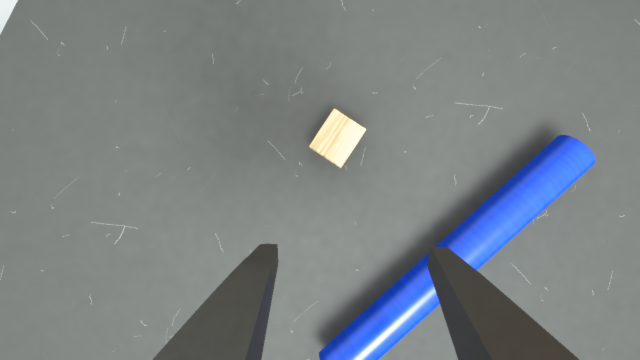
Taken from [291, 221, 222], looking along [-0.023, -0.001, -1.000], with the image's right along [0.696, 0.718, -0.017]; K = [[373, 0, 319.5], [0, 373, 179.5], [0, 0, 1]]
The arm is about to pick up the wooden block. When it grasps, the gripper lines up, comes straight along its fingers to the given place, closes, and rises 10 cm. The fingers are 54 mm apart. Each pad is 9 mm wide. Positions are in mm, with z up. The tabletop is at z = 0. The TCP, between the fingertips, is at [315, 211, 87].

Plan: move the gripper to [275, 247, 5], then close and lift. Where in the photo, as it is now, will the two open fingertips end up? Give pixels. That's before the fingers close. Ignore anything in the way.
[293, 135] and [385, 136]

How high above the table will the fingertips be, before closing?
5 mm

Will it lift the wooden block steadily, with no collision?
Yes.
